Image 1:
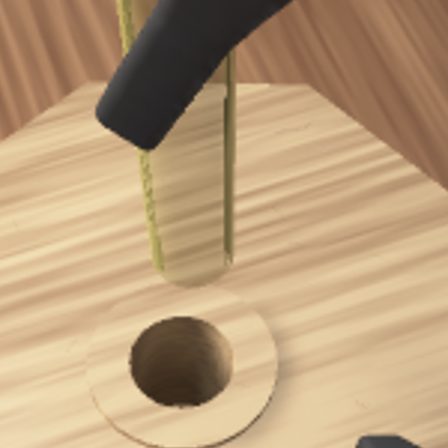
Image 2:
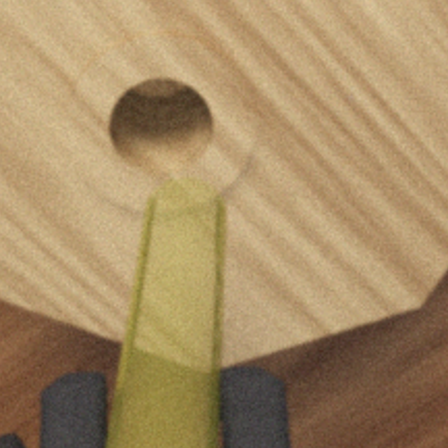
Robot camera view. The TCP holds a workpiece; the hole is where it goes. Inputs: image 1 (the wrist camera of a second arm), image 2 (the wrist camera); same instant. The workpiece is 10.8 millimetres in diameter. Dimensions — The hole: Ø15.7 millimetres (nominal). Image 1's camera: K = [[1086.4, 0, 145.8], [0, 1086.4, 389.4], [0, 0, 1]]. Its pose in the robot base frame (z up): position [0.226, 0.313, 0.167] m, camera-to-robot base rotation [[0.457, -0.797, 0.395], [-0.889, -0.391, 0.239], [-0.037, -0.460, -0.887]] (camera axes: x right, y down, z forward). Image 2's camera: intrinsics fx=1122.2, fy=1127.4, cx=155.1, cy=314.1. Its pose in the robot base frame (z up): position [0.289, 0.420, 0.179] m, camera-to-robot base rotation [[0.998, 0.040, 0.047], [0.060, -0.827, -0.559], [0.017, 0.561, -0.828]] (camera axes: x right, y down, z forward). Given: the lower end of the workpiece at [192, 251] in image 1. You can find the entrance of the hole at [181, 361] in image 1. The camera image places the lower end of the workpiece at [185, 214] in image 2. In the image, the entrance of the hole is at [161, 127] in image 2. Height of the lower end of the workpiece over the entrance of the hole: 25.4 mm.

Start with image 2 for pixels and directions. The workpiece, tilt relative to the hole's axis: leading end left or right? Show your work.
Leading end at [185, 214]
30 mm back along its center line: [172, 349]
If it were straight, that would be at [196, 349]
The difference has a component of 24.1 px left
At about 9.18 px/mm, that's 24.1 / 9.18 = 2.6 mm
Its back end leans asin(2.6 / 30) = 5° that way, so its leading end points right
=> right
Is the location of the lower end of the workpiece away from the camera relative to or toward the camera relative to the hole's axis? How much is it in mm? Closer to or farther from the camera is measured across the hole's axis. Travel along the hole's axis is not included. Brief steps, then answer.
Image 2: leading end at [185, 214], hole at [161, 127]
Image 1: leading end at [192, 251], hole at [181, 361]
Let g be the gap along the axis, d the offset away from image 2's camera, and s the offset to the right in image 2
s ≈ 2.7 mm
In image 2 it looks 11.3 mm out along the axis: 0.42 g + 0.91 d - 0.02 s = 11.3
In image 1 it looks 14.3 mm out along the axis: 0.48 g - 0.3 d + 0.82 s = 14.3
Solving: g = 25.6 mm, d = 0.7 mm
=> away, 0.7 mm
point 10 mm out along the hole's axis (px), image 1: [181, 327]
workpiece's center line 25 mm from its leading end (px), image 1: [185, 134]
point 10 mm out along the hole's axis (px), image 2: [162, 157]
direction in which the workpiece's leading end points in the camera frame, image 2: [0.07, -0.56, 0.83]
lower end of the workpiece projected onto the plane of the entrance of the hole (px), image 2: [179, 131]
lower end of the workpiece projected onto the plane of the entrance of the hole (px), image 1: [192, 348]
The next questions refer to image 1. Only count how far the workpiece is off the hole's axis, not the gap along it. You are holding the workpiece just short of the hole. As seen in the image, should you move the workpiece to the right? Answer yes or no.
No
